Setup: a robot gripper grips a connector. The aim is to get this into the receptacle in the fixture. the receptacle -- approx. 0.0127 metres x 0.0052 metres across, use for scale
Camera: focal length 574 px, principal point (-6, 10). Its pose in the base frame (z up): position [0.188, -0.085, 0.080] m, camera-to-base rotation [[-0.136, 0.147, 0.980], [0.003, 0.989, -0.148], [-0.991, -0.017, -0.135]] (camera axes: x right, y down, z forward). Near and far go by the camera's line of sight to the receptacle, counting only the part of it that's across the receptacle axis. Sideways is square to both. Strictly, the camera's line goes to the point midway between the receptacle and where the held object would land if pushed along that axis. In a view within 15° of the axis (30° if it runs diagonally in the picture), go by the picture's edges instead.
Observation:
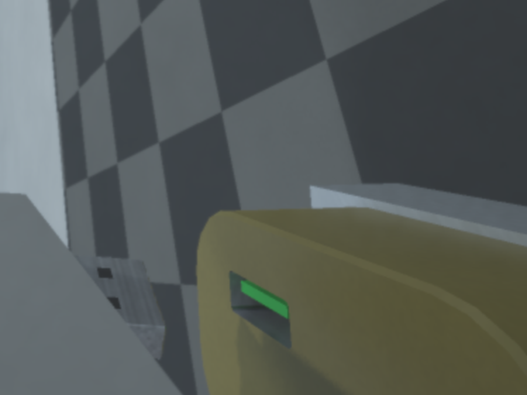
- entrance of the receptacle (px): (257, 306)

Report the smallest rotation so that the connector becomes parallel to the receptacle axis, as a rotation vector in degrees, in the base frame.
[-4, -8, 0]

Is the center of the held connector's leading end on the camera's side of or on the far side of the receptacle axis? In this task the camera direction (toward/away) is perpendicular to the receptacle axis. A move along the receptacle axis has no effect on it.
far side

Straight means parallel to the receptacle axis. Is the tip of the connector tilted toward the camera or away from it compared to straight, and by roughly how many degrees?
Toward the camera, 6°

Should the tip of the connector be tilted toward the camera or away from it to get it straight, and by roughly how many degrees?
Away from the camera, 6°
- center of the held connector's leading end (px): (151, 305)

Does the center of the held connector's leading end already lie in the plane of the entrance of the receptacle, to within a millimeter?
no

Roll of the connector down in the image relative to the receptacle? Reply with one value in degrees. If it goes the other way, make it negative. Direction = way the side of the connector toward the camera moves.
22

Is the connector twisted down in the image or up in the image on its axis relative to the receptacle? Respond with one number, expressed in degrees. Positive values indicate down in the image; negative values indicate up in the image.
22

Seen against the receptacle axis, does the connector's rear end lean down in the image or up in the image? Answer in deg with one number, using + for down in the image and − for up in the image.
-6
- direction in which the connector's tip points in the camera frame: [1.00, 0.07, -0.01]
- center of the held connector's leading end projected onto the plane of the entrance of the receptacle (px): (247, 300)

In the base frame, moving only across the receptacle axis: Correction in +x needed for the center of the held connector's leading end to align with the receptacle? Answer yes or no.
no

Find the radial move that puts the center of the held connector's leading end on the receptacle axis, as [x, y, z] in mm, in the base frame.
[-2.2, 0.0, 0.0]
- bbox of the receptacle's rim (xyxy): [228, 269, 292, 351]
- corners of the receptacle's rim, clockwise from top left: (228, 269), (288, 302), (292, 351), (231, 310)
